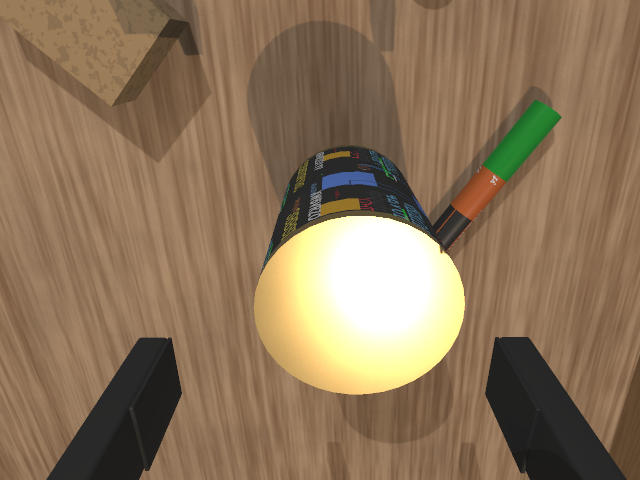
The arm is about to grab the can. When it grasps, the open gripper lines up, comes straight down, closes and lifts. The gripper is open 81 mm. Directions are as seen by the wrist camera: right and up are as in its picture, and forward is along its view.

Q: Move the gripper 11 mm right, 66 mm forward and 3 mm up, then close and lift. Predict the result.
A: It's held firmly, and lifts cleanly.

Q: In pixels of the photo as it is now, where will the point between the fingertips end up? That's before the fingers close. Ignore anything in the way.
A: (353, 312)
